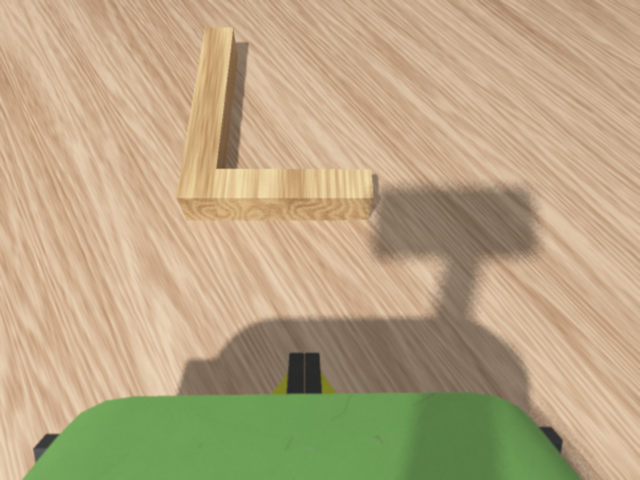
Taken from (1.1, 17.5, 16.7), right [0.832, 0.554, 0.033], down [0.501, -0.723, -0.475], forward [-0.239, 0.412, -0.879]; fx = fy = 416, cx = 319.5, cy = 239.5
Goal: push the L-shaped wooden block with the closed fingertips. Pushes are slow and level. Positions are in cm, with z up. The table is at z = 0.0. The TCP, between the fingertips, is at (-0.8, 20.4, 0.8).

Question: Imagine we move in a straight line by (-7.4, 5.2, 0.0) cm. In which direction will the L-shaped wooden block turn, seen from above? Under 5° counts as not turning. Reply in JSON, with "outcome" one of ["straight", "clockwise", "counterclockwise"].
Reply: {"outcome": "straight"}

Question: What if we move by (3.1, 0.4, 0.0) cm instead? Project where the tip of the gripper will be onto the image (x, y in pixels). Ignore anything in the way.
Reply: (380, 401)
